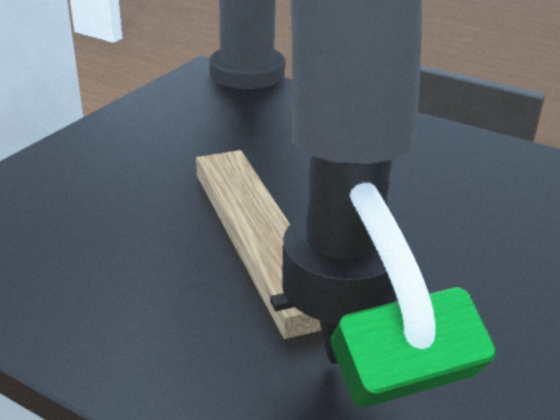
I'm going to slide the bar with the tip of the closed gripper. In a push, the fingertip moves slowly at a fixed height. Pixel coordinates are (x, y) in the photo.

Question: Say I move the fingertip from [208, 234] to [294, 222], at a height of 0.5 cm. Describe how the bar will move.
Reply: It slides, and turns clockwise by about 25° (seen from above).
